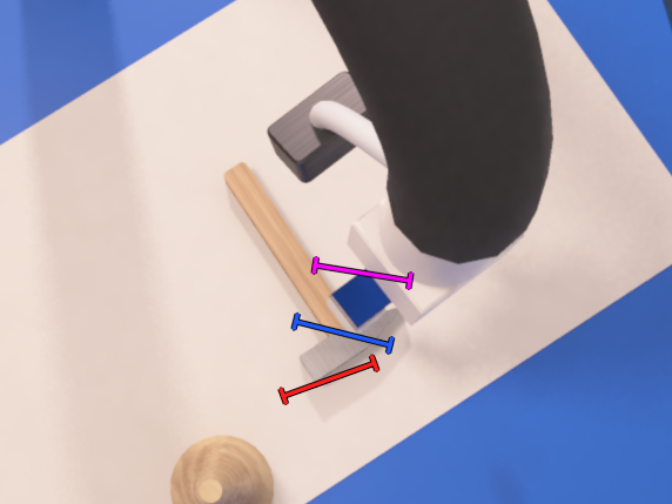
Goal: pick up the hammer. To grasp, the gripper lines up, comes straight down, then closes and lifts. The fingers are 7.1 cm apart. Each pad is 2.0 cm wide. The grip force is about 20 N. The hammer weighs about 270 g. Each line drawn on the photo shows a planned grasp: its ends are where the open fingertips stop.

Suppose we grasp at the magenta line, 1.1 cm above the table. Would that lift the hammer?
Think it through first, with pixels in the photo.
Open fingertips: (315, 265) and (409, 280)
Way in: a finger hits the hammer at (313, 265).
Answer: No
